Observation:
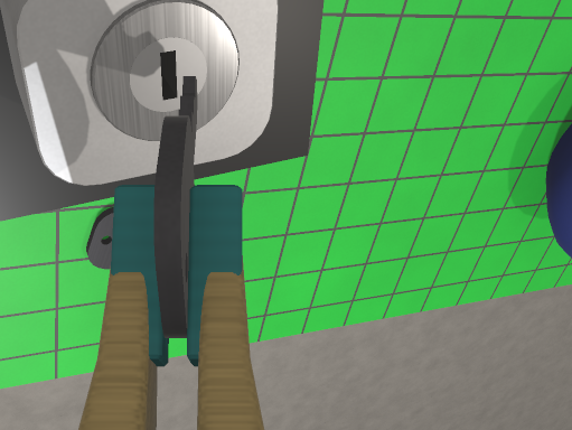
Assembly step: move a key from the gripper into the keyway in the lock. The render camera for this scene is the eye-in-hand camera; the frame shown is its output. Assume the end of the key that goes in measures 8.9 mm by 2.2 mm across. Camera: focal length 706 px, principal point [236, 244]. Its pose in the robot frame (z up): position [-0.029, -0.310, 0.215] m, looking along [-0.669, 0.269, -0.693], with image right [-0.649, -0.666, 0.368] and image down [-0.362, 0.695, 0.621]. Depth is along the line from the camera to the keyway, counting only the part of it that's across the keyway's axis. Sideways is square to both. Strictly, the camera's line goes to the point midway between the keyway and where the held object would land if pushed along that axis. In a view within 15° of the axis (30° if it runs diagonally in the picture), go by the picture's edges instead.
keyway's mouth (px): [168, 75]
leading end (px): [190, 86]
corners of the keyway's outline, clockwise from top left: [160, 52], [175, 50], [177, 97], [162, 100]
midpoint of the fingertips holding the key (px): [180, 196]
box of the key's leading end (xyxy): [184, 79, 197, 92]
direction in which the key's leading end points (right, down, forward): [0.00, -0.68, 0.74]
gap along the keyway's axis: 7 mm
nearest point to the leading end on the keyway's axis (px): [180, 93]
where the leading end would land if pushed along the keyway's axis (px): [178, 68]
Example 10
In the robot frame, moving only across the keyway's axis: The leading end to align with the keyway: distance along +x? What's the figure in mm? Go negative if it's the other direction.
1
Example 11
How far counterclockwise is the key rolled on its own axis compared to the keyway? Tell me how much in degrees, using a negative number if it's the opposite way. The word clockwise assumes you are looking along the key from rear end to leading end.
1
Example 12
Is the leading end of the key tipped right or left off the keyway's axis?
right
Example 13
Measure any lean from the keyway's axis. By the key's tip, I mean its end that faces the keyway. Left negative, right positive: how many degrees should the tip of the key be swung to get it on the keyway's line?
-19°
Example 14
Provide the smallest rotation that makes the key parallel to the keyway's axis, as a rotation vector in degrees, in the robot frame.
[16, -14, 0]
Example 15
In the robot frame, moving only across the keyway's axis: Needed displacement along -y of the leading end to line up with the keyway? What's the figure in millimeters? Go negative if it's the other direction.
-2
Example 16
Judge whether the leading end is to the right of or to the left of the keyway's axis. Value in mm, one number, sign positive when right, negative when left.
2
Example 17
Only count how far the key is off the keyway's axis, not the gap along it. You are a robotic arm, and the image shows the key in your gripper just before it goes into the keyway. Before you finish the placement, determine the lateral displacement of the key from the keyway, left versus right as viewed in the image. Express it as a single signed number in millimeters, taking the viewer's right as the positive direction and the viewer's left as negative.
+2 mm
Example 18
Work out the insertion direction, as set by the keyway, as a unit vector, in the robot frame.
[0.00, 0.00, -1.00]
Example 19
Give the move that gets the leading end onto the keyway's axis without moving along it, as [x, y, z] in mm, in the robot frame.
[0.6, 2.1, 0.0]
